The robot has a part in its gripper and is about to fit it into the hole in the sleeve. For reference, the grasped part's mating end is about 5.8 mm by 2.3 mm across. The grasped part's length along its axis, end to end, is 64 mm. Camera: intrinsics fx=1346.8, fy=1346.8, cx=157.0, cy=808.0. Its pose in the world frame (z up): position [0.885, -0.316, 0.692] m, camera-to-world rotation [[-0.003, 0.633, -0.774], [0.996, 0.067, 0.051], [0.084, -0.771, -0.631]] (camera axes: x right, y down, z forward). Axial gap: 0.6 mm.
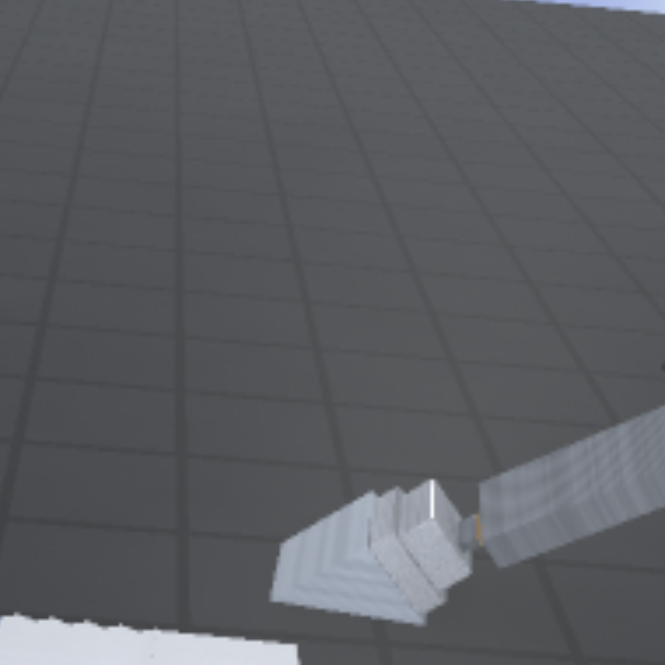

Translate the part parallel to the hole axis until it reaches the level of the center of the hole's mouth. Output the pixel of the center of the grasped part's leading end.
(456, 539)

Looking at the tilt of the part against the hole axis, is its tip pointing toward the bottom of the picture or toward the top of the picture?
Up

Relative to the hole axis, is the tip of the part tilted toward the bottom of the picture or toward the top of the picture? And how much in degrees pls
8 degrees up

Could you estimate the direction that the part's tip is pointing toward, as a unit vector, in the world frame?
[-0.24, -0.76, -0.60]

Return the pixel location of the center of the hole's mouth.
(452, 524)

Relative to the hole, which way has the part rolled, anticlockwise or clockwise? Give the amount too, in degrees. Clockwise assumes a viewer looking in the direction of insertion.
Can't tell exactly from this view: somewhere between 4 degrees clockwise and 45 degrees anticlockwise. A closer look or another angle would help.

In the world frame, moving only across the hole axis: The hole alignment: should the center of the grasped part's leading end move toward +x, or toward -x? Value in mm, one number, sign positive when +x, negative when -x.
-3.4

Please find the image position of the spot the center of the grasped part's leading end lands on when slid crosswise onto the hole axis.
(455, 523)

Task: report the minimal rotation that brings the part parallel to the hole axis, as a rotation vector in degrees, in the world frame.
[6, -5, 4]

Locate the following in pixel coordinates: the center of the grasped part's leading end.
(459, 537)

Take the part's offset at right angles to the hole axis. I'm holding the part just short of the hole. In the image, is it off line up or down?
down

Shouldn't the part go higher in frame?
Yes

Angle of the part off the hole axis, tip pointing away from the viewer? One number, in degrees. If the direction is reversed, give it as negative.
3

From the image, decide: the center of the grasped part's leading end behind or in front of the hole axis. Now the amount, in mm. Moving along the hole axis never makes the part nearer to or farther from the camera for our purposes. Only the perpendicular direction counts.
Hard to tell from this view: probably between 6.0 mm in front and 6.0 mm behind. A closer look or another angle would help.

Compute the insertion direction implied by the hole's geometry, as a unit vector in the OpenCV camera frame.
[-0.77, 0.41, 0.49]
